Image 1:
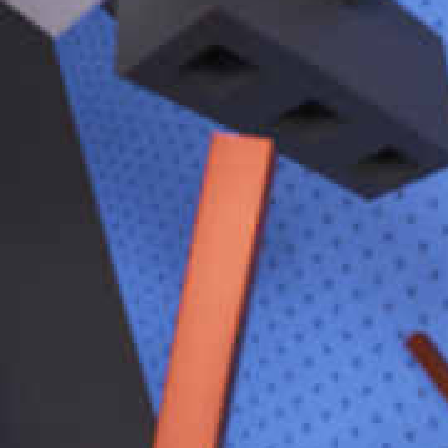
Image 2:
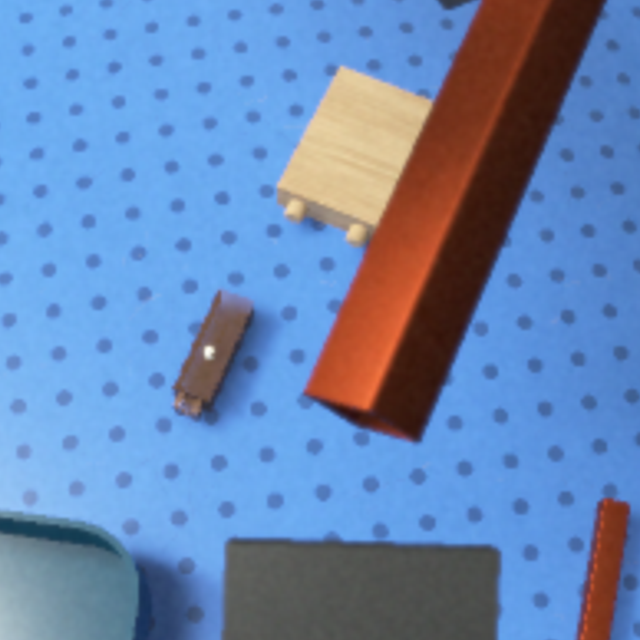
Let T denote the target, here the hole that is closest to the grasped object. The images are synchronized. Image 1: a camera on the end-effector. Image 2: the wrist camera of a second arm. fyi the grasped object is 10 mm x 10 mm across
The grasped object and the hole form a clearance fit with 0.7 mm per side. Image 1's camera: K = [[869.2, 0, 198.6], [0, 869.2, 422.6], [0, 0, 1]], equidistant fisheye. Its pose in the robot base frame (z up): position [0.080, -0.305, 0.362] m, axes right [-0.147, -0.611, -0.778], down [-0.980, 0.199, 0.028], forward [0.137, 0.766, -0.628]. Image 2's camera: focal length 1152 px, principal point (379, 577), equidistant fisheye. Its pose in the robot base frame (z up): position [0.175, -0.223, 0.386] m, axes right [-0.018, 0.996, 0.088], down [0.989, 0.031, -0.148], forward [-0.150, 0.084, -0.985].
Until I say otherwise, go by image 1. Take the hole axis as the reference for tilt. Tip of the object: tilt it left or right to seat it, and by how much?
Left by 12°
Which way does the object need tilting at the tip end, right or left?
Left
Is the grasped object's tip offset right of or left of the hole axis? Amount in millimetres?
right, 4.1 mm
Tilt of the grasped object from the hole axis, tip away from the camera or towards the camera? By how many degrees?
towards, 18°
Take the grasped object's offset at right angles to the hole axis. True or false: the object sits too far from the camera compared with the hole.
True
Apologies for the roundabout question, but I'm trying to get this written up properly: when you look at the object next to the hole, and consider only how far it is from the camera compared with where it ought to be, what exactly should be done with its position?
Move it closer to the camera
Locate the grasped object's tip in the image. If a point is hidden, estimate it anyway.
(246, 145)
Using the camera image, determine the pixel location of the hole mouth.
(218, 72)
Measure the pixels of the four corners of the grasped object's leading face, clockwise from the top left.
(210, 132), (273, 141), (279, 158), (220, 149)
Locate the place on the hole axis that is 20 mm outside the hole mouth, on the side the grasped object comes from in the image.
(220, 174)
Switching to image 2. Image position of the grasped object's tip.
(361, 418)
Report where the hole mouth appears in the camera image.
(365, 541)
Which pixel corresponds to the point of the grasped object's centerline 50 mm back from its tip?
(529, 34)
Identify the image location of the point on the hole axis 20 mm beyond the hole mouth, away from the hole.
(372, 344)
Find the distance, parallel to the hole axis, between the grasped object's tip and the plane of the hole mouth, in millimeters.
13.0 mm
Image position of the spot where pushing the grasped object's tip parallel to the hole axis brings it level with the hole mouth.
(357, 541)
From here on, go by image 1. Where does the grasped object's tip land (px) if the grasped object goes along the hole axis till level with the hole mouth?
(243, 81)
